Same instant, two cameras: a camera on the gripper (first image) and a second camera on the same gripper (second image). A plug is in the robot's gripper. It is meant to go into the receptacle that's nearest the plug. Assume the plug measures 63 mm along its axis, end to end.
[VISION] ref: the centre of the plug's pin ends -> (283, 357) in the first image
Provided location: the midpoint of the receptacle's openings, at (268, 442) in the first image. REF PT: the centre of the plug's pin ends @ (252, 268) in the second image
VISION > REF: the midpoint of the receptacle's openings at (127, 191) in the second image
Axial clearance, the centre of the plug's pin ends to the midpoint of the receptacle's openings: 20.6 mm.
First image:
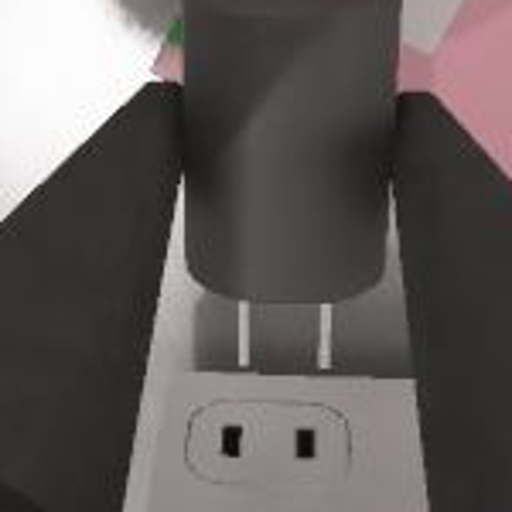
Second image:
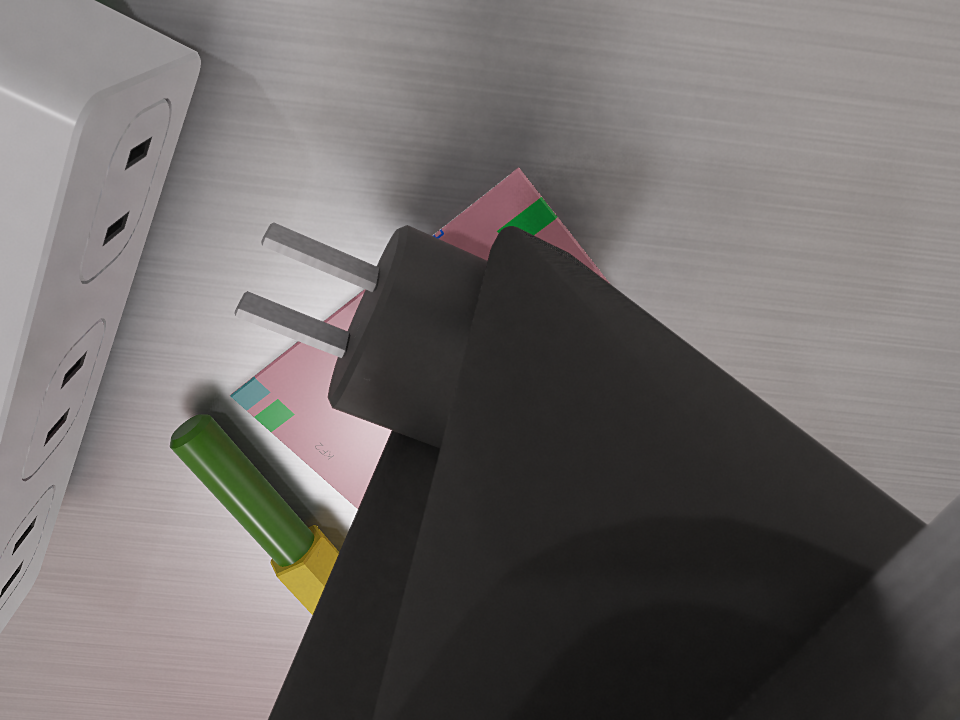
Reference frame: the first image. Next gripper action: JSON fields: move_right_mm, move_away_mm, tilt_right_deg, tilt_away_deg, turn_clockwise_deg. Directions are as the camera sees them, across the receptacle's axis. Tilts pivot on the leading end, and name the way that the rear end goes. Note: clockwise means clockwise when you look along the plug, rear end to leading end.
{"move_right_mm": -2.2, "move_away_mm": 2.0, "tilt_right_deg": 1, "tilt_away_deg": -3, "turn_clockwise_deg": 0}
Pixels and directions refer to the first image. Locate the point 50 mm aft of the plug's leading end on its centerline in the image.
(290, 67)
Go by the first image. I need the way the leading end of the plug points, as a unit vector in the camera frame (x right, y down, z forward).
[-0.05, 0.95, 0.29]
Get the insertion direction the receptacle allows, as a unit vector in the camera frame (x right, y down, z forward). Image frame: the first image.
[-0.06, 0.94, 0.34]
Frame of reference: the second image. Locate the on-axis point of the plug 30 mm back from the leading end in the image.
(431, 342)
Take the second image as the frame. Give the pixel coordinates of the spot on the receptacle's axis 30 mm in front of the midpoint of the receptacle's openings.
(317, 277)
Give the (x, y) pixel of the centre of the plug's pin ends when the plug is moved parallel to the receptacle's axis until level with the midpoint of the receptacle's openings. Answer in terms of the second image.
(117, 208)
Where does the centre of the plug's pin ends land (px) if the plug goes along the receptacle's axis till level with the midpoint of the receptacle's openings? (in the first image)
(281, 450)
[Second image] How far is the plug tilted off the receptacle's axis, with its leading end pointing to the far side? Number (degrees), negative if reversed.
-2
